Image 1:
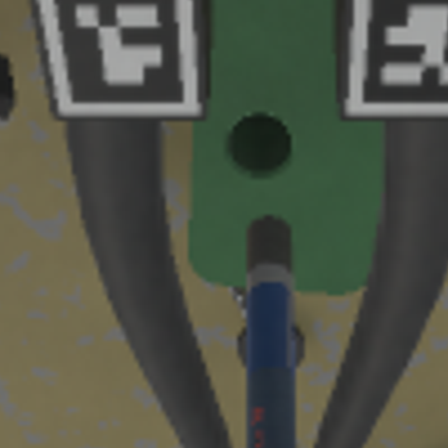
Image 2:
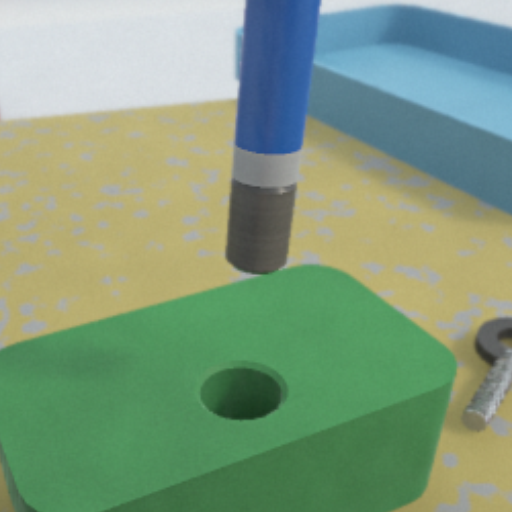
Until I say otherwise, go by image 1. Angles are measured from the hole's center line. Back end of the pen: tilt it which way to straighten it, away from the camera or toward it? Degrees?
Toward the camera, 5°
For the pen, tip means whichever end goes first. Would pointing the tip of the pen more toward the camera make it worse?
Yes
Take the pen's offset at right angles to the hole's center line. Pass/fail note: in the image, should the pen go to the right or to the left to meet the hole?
To the left
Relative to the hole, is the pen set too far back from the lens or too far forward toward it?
Too far back from the lens, 3.9 mm.
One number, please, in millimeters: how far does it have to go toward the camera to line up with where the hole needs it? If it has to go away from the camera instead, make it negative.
+3.9 mm
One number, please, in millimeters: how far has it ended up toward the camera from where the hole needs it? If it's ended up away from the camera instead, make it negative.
-3.9 mm
